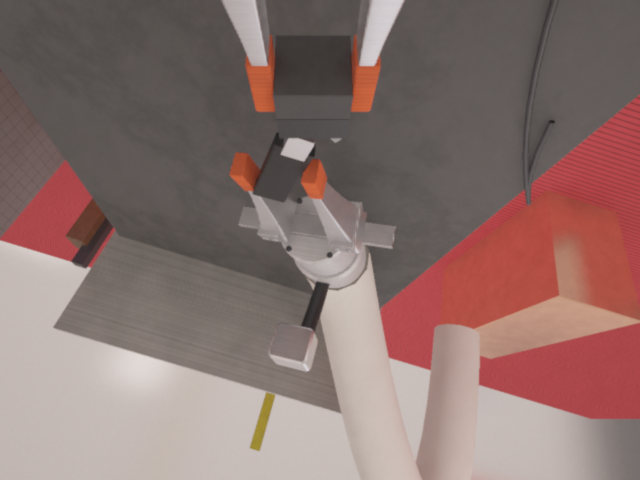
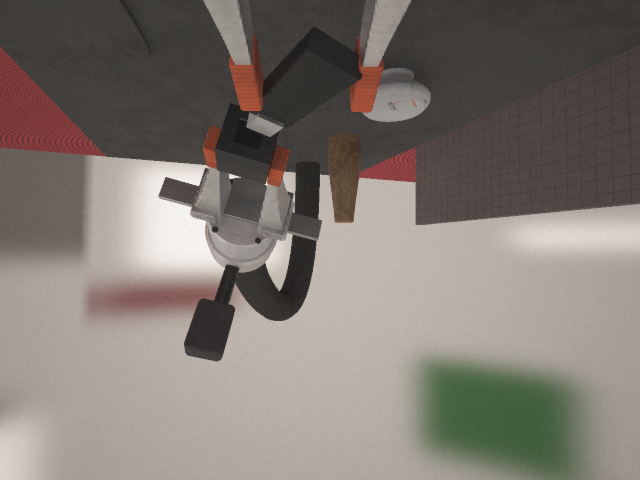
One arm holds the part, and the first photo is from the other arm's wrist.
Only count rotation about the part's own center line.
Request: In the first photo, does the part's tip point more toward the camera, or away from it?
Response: Toward
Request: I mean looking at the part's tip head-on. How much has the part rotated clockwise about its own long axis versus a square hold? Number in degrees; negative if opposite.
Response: -10.6
